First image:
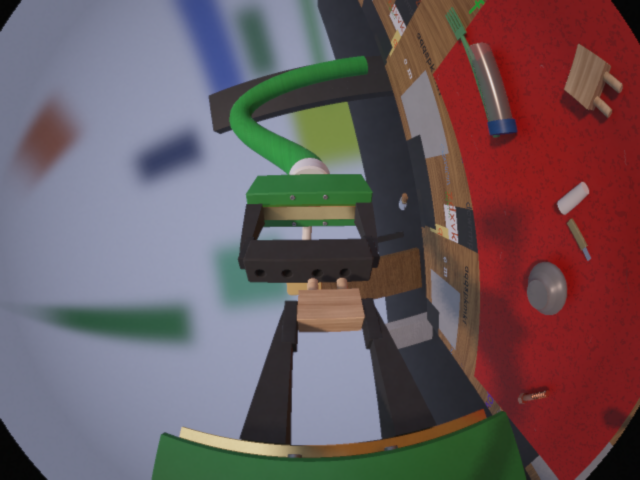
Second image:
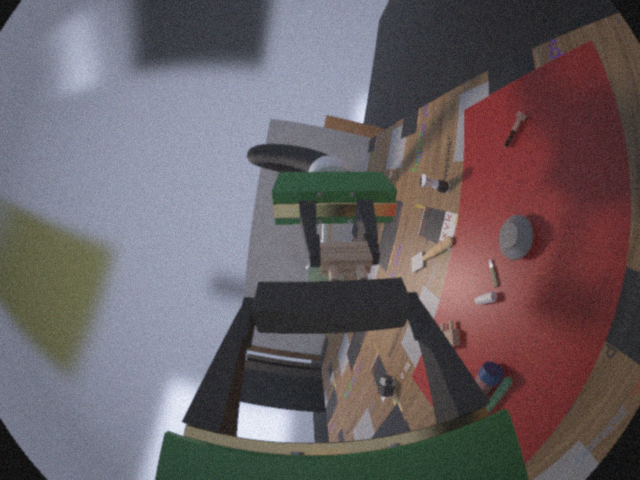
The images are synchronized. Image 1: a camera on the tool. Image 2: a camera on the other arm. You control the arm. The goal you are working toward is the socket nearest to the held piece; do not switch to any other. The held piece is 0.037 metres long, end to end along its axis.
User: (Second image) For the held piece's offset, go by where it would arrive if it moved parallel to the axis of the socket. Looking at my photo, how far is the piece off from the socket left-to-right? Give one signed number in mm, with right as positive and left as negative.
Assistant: -4 mm
